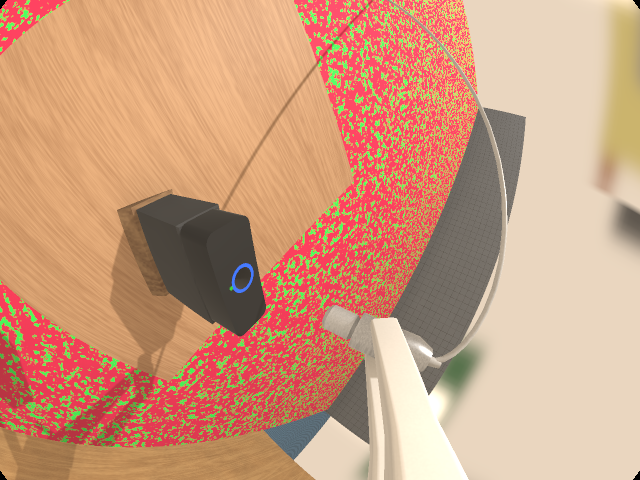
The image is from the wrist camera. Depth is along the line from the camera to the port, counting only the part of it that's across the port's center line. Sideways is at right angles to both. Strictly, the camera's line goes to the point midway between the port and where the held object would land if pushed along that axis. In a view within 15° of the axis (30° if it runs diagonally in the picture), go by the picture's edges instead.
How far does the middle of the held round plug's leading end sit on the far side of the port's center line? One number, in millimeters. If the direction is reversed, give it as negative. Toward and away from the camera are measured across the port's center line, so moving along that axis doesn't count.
+6
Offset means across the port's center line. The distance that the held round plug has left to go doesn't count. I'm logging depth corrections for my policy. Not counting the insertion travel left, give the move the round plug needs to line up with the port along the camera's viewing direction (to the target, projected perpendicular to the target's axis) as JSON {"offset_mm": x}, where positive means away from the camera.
{"offset_mm": -6}
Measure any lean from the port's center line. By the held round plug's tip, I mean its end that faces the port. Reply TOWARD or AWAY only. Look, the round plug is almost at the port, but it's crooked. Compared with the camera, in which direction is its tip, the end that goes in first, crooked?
TOWARD
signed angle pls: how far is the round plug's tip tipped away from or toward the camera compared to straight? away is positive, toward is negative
-5.8°
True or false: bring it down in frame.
False
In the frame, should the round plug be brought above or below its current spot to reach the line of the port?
Above
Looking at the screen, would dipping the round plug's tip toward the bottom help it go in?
Yes
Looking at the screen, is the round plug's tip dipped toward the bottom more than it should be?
No
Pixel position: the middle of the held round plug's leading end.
(326, 315)
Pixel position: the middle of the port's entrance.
(242, 278)
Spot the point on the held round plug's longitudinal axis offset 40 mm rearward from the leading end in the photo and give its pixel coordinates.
(414, 354)
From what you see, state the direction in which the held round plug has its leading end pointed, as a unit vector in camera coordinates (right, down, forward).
[-0.87, -0.35, 0.36]
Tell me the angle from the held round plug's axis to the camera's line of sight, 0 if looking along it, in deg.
77.9°
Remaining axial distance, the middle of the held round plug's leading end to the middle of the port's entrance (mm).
44 mm
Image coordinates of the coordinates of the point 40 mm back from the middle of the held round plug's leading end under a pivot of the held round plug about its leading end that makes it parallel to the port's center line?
(419, 345)
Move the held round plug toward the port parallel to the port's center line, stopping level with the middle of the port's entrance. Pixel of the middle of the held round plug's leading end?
(248, 283)
